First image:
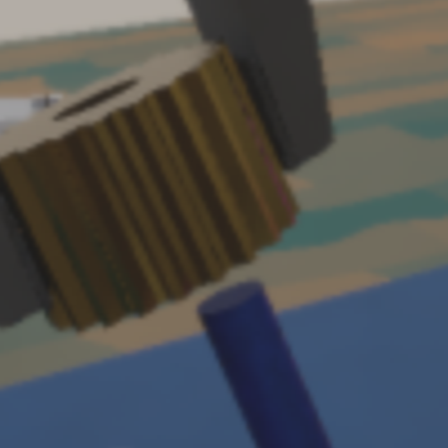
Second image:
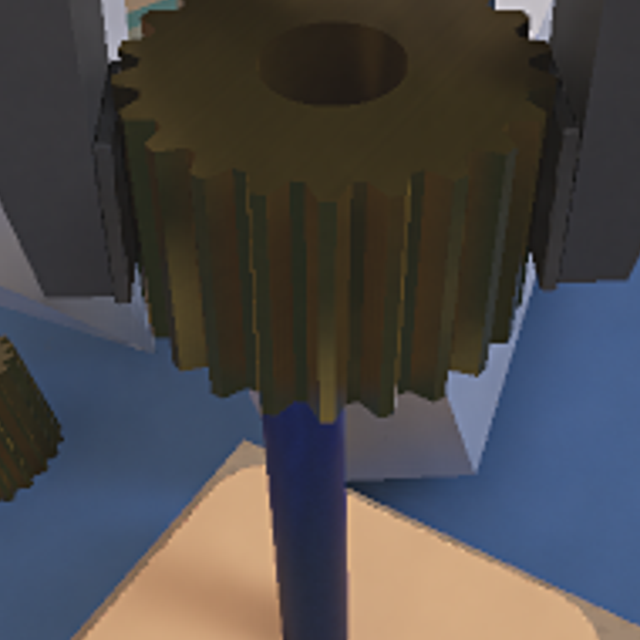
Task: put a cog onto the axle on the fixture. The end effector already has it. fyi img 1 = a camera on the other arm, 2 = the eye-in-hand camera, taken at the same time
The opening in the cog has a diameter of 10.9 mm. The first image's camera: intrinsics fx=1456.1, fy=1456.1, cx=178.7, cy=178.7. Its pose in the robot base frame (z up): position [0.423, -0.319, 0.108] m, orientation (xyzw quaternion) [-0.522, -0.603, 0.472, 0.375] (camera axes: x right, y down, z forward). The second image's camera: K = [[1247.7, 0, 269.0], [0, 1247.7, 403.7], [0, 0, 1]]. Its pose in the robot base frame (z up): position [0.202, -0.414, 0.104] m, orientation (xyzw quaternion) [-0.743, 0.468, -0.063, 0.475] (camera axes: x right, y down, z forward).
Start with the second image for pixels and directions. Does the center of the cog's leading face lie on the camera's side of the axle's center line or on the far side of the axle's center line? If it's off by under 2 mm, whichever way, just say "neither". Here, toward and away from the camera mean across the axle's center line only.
Camera's side
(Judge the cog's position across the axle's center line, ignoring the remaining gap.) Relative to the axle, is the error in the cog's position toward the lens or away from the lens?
Toward the lens
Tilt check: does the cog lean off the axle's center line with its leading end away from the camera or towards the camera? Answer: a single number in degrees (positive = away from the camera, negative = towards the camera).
0
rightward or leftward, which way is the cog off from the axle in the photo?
rightward
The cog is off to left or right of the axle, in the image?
Right
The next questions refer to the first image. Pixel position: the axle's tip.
(229, 296)
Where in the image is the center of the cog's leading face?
(173, 263)
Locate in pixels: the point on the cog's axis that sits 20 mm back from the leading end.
(100, 107)
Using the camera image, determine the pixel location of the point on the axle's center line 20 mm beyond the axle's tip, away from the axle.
(160, 136)
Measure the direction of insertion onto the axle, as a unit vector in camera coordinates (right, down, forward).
[0.39, 0.90, 0.19]
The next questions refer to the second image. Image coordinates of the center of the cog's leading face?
(331, 281)
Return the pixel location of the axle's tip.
(296, 294)
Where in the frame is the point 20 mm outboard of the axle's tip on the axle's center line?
(285, 104)
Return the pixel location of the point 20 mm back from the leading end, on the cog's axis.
(332, 74)
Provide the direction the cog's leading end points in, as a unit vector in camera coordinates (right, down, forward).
[0.03, 0.67, 0.74]
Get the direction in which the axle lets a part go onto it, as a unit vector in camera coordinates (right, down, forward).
[0.06, 0.67, 0.74]
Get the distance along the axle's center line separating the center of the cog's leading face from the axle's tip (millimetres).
5 mm
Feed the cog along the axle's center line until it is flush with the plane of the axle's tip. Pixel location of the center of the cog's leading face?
(332, 327)
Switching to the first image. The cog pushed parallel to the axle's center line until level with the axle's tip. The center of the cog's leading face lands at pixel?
(191, 304)
